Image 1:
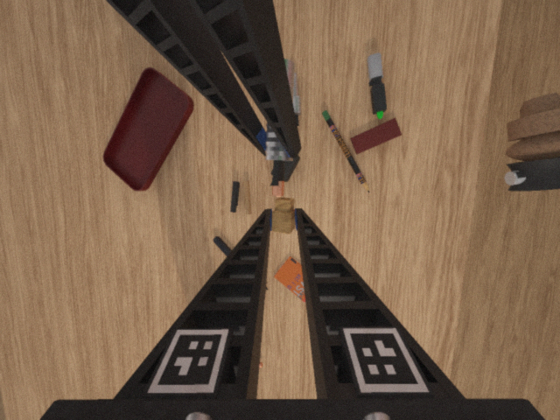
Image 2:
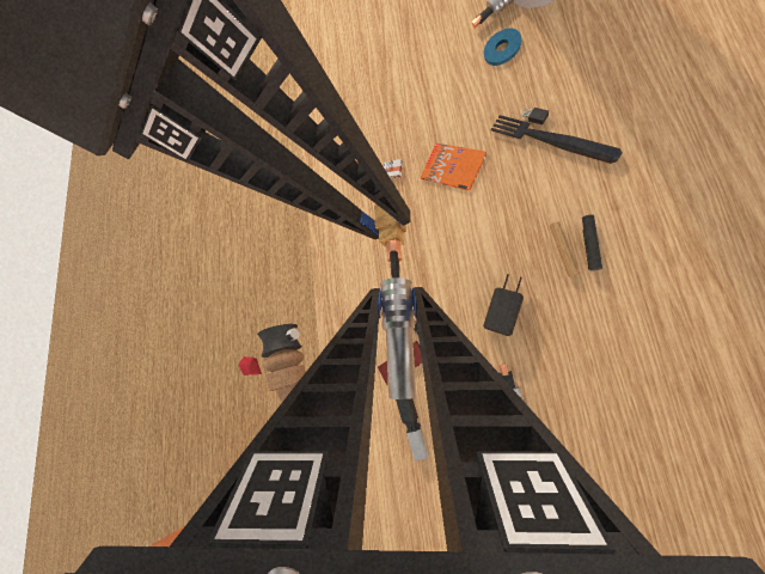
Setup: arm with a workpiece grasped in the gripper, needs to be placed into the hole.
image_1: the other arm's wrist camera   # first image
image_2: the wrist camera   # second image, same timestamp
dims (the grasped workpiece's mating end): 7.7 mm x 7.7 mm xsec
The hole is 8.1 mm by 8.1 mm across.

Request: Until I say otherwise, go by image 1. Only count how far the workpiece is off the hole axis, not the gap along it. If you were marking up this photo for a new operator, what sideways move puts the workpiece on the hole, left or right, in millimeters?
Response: Right, 5.3 mm
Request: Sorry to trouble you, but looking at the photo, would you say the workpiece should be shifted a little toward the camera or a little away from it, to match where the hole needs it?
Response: away
